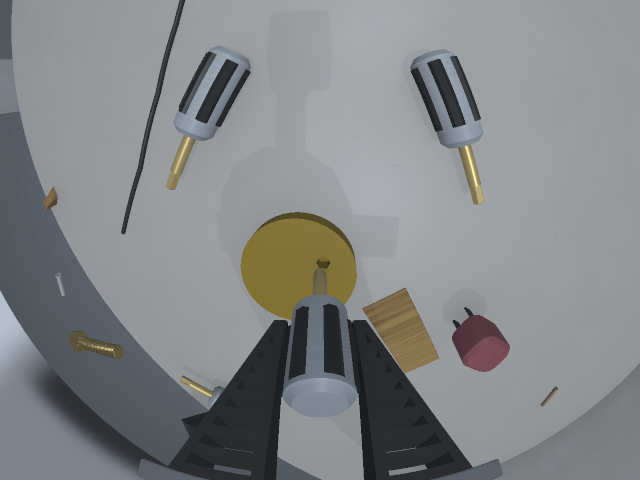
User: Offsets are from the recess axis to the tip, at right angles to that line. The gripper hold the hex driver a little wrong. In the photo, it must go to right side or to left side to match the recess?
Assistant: Right side

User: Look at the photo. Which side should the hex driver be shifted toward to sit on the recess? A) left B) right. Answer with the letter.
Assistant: B

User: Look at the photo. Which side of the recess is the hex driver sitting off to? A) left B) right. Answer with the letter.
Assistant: A

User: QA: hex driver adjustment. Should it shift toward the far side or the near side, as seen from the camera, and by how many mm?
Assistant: Near side, 5.7 mm

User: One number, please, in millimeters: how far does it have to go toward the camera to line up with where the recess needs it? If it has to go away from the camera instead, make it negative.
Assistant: +5.7 mm

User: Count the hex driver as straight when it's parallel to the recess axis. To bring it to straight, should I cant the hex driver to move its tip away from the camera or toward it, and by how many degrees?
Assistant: Tip away from the camera, 2°

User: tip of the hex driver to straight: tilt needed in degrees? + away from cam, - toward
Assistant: +2°

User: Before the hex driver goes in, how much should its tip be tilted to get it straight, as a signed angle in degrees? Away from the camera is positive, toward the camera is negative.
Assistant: +2°

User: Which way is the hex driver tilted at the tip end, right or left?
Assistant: Left

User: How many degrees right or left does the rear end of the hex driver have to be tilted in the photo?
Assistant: 4° left.

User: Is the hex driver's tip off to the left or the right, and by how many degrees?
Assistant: The left, 4°
